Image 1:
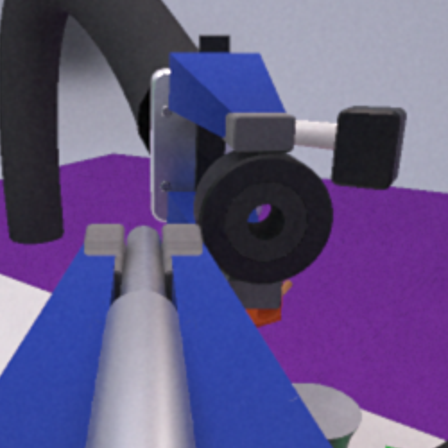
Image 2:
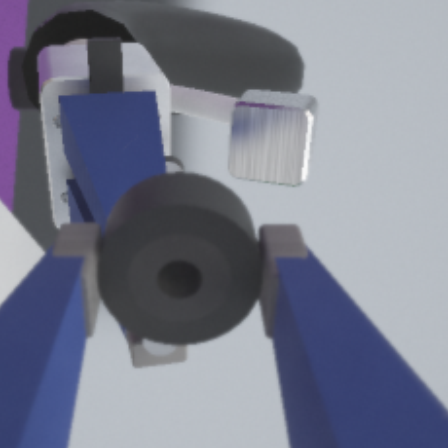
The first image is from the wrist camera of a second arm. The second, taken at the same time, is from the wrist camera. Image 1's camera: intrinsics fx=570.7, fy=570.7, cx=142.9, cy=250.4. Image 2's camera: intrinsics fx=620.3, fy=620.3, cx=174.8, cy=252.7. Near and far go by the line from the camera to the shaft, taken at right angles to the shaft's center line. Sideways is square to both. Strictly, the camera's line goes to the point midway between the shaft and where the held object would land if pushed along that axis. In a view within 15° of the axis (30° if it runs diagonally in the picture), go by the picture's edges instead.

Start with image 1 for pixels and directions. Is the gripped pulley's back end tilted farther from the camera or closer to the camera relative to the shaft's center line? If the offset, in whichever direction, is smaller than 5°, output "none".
none
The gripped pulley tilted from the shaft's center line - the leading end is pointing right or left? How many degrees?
0°
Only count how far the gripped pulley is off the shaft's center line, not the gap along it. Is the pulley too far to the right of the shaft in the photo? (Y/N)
Y
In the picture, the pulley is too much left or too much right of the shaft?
Too much right
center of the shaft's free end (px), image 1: (143, 242)
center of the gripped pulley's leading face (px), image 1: (266, 222)
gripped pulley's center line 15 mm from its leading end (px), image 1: (255, 208)
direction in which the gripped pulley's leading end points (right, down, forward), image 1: [0.00, 0.31, -0.95]
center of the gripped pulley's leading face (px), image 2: (179, 239)
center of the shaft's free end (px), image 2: (160, 342)
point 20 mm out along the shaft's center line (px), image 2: (157, 397)
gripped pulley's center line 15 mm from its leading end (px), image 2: (179, 275)
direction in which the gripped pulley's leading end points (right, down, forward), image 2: [0.01, -0.50, 0.86]
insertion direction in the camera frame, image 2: [0.01, -0.50, 0.86]
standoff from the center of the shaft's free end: 1.8 mm
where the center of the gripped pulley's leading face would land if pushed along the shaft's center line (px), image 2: (179, 236)
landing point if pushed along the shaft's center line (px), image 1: (267, 224)
